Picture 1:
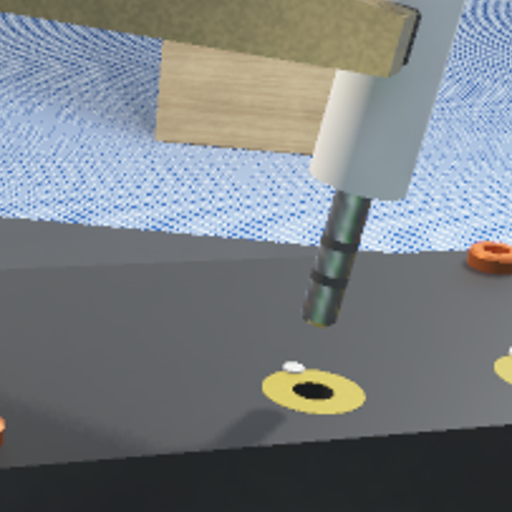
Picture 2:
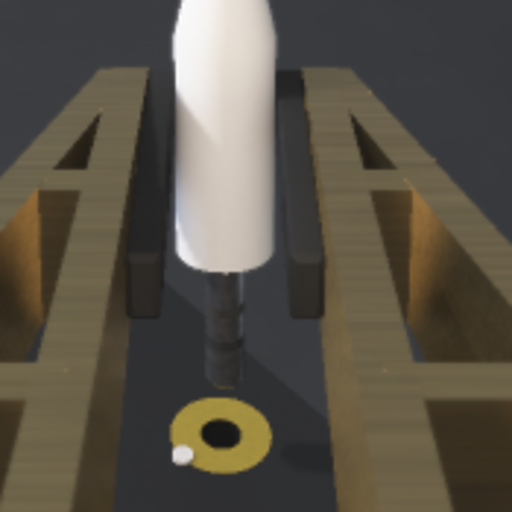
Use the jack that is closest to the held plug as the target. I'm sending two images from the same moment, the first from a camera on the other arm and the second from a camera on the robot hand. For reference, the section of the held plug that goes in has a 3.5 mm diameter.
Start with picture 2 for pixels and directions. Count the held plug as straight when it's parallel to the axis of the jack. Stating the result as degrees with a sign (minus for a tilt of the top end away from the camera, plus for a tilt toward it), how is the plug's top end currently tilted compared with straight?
-8°
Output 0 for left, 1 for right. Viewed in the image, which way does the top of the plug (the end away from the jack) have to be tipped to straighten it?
1
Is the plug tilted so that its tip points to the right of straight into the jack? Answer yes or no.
yes
